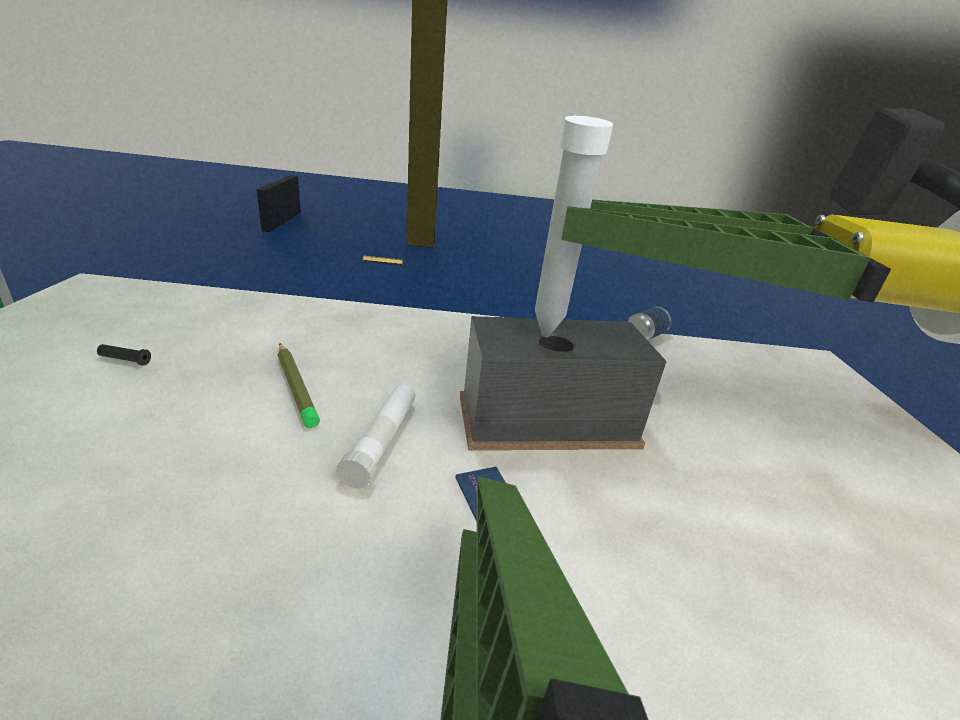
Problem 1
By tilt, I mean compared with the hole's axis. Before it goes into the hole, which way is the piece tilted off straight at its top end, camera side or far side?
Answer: Camera side

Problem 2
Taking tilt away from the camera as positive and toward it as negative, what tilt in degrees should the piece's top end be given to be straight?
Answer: +8°

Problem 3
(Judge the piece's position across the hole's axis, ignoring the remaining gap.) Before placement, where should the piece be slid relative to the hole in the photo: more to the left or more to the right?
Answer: It should be slid more to the right.

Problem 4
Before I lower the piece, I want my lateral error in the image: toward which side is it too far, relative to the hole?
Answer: The left.
